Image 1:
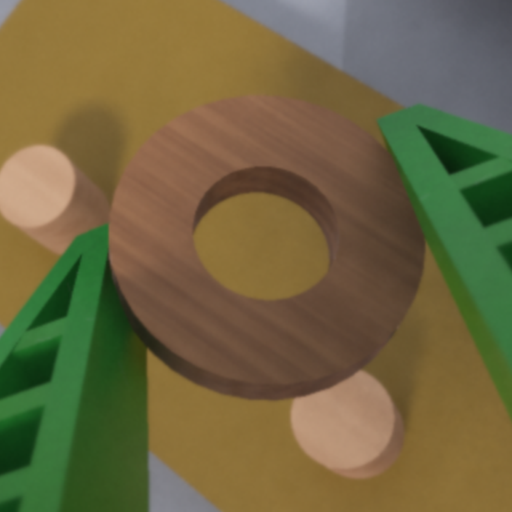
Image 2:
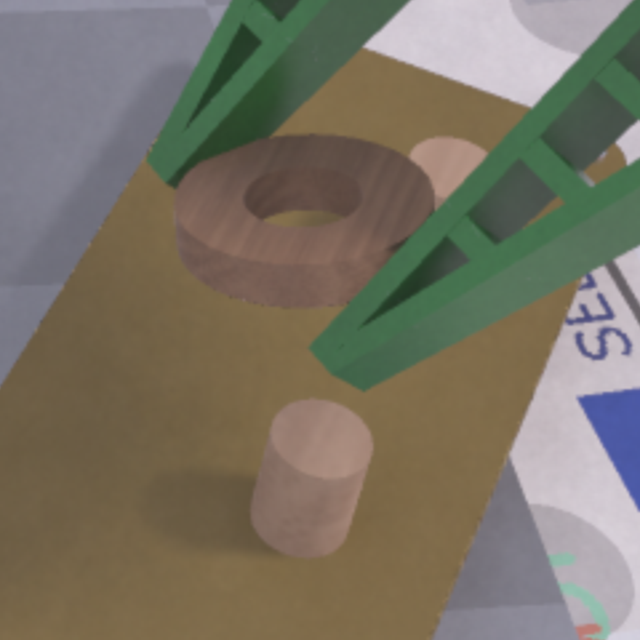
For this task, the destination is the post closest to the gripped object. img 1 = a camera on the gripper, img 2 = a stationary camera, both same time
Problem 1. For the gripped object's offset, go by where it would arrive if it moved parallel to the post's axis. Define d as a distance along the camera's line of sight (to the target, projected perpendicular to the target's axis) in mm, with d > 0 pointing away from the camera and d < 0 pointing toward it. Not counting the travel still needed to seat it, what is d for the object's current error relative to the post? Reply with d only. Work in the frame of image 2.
-7

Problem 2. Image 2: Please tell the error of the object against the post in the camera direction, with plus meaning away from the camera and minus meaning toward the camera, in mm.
-7 mm

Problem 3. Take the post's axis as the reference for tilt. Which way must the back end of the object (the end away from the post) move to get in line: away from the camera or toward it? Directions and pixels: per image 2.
Toward it

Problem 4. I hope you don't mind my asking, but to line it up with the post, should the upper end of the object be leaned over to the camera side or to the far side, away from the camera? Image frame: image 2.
Camera side

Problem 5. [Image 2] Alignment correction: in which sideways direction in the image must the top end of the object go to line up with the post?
Right

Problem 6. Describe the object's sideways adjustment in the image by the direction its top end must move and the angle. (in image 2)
Right, 14°

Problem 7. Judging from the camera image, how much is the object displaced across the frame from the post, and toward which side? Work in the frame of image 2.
8 mm toward the left

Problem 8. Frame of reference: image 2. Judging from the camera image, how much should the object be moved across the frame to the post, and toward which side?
8 mm toward the right
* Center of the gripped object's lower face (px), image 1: (259, 255)
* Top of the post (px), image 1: (341, 416)
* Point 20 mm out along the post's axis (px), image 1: (317, 393)
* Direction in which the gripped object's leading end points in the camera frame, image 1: [0.04, 0.41, 0.91]
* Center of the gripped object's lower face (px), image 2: (304, 240)
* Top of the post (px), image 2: (321, 438)
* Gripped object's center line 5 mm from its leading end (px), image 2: (303, 201)
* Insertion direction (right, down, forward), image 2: [-0.05, 0.73, 0.68]
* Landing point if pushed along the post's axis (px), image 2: (247, 462)
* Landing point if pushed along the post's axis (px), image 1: (320, 335)

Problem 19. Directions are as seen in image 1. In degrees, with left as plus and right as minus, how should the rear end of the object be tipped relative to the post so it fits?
+17°

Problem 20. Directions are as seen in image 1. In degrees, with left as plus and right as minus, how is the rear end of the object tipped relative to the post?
-17°

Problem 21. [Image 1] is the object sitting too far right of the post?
no

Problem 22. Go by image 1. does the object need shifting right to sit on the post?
yes
